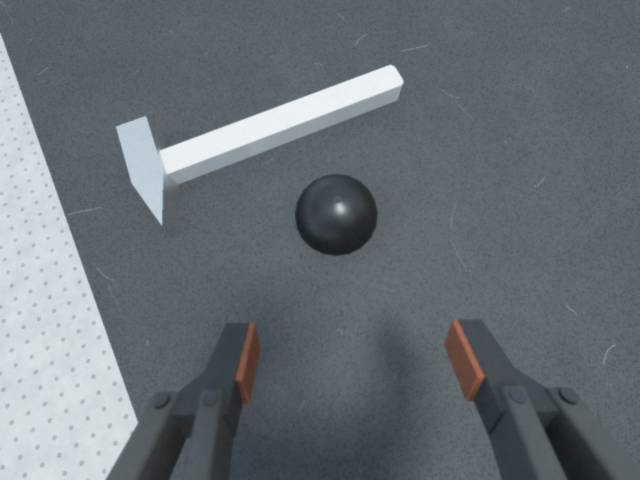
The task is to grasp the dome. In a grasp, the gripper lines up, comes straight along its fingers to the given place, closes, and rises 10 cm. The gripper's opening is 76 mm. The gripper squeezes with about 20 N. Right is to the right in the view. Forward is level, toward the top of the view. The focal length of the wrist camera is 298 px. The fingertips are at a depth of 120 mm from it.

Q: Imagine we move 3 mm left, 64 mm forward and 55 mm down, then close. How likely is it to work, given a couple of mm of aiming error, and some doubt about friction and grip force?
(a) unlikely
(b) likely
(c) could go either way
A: a

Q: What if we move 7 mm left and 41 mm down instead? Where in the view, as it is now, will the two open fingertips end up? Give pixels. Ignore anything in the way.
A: (262, 332) and (404, 330)

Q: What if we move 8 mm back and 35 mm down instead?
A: (272, 349) and (422, 347)
